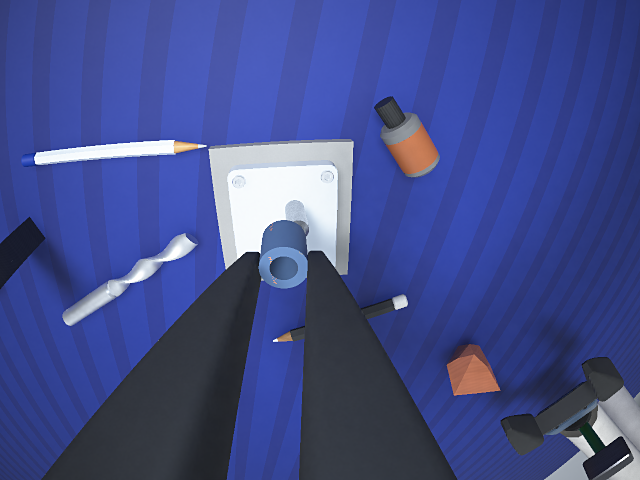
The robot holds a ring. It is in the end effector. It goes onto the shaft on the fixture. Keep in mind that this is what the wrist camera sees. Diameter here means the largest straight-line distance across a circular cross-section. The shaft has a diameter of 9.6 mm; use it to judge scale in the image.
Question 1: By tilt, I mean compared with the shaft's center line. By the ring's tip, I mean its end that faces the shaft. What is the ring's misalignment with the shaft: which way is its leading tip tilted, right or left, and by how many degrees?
Right, 3 degrees
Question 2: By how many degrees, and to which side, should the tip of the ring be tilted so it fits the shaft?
3° to the left
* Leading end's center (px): [284, 239]
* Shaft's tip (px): [298, 232]
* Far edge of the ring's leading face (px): [286, 257]
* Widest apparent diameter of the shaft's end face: 15 px
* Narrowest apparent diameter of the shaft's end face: 13 px
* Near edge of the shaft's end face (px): [297, 225]
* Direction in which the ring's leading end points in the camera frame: [-0.06, -0.49, 0.87]
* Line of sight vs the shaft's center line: 29°
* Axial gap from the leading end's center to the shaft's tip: 6.0 mm
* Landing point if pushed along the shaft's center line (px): [283, 232]
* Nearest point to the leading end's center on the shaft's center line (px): [299, 239]
